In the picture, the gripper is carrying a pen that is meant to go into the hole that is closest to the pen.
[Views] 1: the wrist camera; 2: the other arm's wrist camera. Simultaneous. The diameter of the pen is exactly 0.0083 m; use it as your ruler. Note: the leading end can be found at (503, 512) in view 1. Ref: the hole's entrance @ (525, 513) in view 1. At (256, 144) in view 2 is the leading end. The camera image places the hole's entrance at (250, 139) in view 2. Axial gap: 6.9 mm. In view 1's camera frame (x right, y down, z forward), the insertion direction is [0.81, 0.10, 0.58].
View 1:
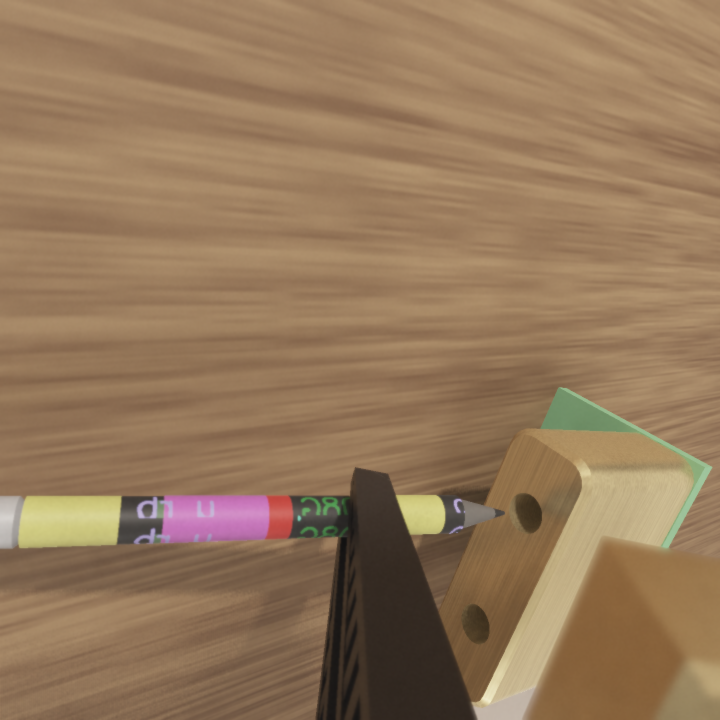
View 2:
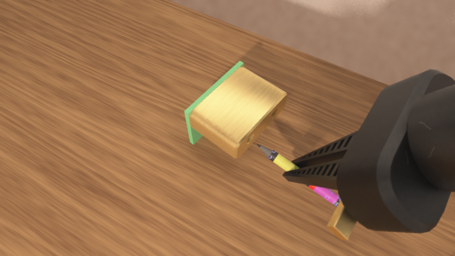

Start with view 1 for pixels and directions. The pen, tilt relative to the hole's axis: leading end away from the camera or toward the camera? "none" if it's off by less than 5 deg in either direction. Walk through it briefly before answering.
If it were straight, the pen would be seen about 40° from end-on
It's seen about 52° from end-on
Its tail end leans 52 - 40 = 12° away from the camera, so its leading end points toward the camera
Answer: Toward
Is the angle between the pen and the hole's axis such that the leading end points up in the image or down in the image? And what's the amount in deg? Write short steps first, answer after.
Leading end at (503, 512)
50 mm back along its center line: (300, 516)
If it were straight, that would be at (324, 530)
The difference has a component of 17.3 px up in the image
At about 5.42 px/mm, that's 17.3 / 5.42 = 3.2 mm
Its tail end leans asin(3.2 / 50) = 4° that way, so its leading end points down in the image
Answer: 4 deg down
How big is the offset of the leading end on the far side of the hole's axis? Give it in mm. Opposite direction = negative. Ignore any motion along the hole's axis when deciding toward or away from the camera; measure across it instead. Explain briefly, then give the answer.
View 1: leading end at (503, 512), hole at (525, 513)
View 2: leading end at (256, 144), hole at (250, 139)
Let g be the gap along the axis, d the offset away from view 1's camera, and s the offset downward in view 1
s ≈ -0.6 mm
In view 1 it looks 4.8 mm out along the axis: 0.62 g + 0.79 d = 4.8
In view 2 it looks 6.8 mm out along the axis: 0.96 g + 0.28 d - 0.06 s = 6.8
Solving: g = 6.8 mm, d = 0.7 mm
Answer: 0.7
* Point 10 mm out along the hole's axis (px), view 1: (497, 516)
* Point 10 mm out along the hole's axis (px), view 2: (260, 145)
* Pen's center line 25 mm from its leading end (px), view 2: (282, 162)
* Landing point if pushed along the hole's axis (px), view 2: (250, 139)
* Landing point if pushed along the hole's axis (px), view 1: (522, 511)
